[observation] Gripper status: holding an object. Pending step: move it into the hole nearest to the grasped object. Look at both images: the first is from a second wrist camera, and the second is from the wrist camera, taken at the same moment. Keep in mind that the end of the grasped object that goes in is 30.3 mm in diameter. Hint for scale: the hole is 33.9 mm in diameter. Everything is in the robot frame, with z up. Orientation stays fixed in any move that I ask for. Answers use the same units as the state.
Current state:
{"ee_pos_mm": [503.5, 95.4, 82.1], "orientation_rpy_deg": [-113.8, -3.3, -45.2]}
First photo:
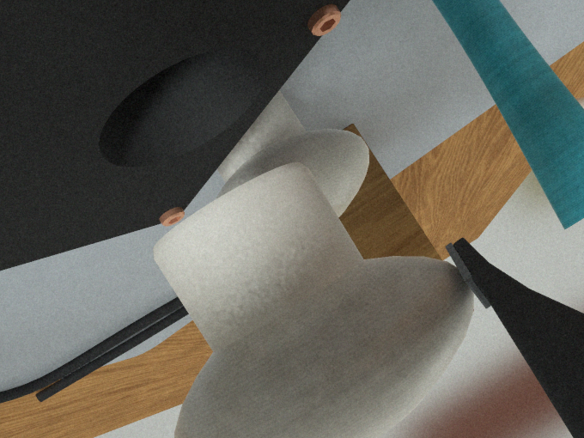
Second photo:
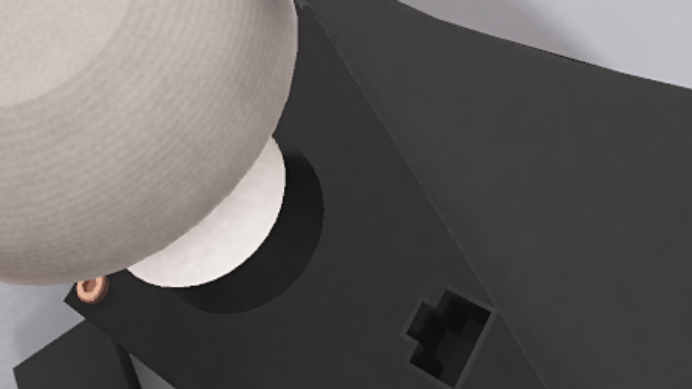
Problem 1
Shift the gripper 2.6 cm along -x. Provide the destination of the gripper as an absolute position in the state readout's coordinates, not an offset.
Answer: [477.5, 95.4, 82.1]
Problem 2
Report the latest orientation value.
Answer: [-113.8, -3.3, -45.2]
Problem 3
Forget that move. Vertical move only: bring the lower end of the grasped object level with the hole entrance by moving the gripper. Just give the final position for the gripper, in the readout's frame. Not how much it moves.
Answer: [503.5, 95.4, 61.2]
